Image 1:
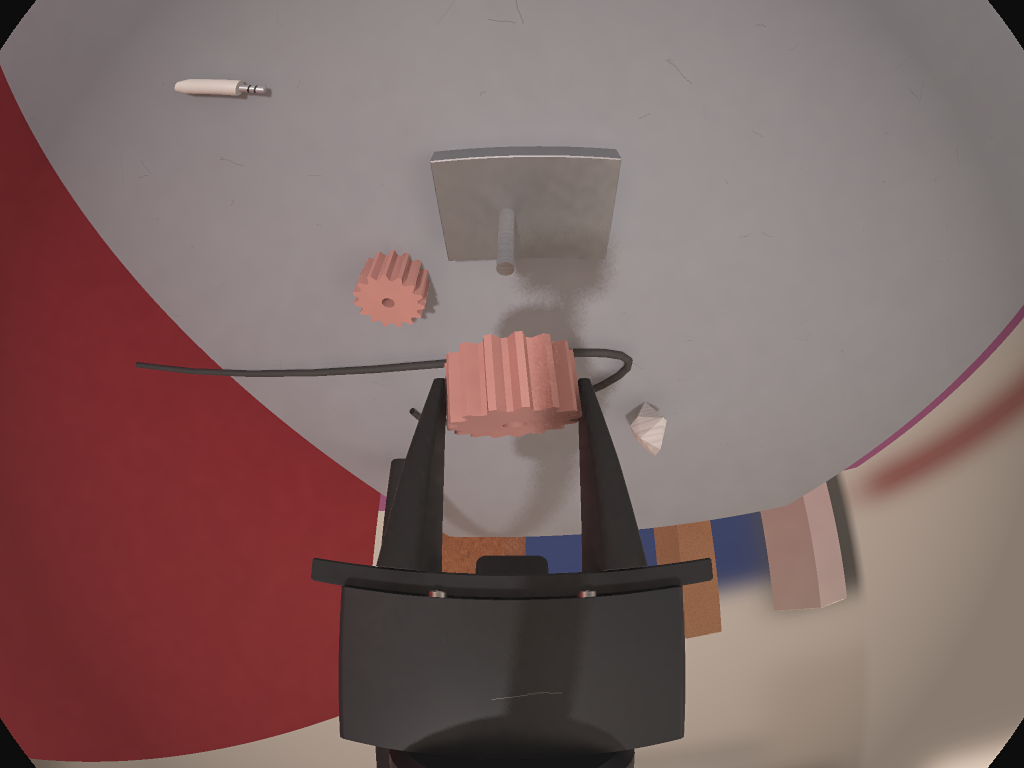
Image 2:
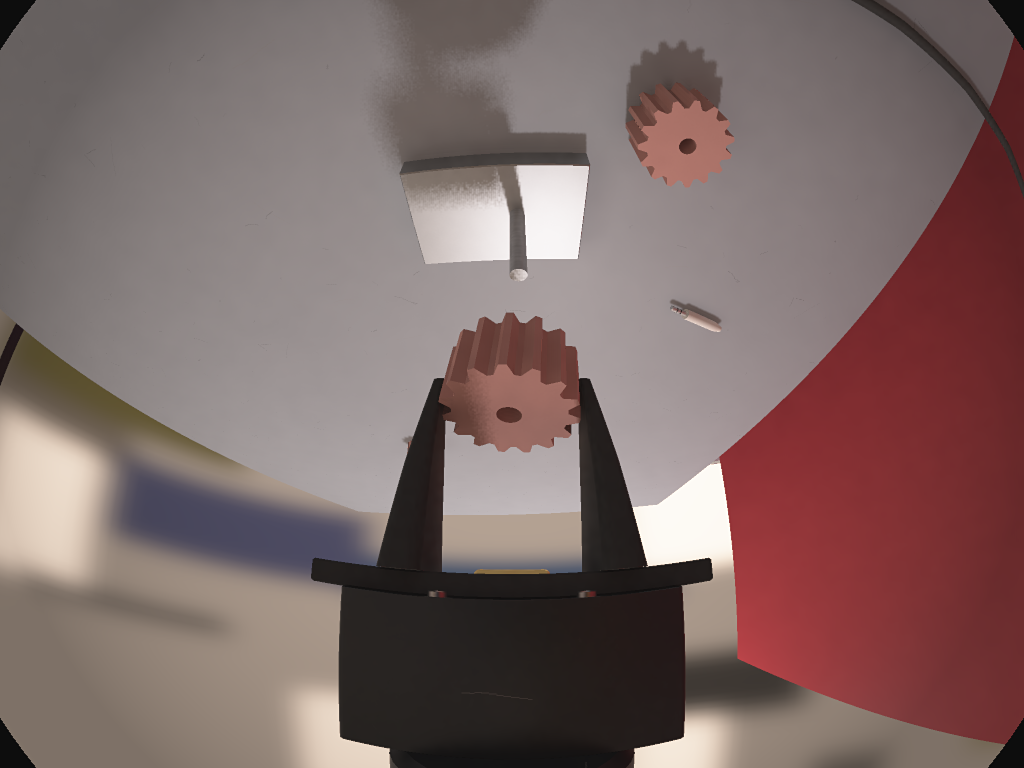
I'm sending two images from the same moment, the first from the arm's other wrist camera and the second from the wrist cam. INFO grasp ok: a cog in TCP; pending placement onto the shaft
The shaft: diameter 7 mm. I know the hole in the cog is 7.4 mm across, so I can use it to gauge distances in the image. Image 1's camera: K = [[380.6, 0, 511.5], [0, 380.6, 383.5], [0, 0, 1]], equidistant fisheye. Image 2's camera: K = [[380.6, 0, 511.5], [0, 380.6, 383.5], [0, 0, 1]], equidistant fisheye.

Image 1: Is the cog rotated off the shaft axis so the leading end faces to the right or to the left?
left
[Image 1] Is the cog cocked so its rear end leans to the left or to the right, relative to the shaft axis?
right
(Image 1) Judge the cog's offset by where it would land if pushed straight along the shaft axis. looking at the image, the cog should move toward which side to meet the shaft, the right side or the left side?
the left side
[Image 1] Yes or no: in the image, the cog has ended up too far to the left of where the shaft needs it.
No
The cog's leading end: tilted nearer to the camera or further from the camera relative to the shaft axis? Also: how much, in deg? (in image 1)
nearer, 14.1 deg
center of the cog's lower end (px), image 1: x=509, y=359
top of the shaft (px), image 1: x=505, y=268
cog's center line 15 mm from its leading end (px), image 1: x=513, y=405
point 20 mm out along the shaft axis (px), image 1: x=504, y=306
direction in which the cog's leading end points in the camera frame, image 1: [-0.08, -0.95, 0.31]
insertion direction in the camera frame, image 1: [0.01, -0.84, 0.54]
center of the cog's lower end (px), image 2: x=514, y=362
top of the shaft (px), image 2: x=518, y=275
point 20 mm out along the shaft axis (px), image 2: x=519, y=315
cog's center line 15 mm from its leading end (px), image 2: x=510, y=399
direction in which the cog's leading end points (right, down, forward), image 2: [0.08, -0.74, 0.66]
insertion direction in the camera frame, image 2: [-0.01, -0.89, 0.46]
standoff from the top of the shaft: 41.1 mm
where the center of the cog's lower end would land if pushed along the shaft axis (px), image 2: x=513, y=270
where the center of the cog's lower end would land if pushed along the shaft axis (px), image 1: x=510, y=273
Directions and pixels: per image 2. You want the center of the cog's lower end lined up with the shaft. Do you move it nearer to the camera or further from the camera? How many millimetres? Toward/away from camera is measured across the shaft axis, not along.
further, 2.6 mm
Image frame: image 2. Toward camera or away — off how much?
2.6 mm toward the camera.
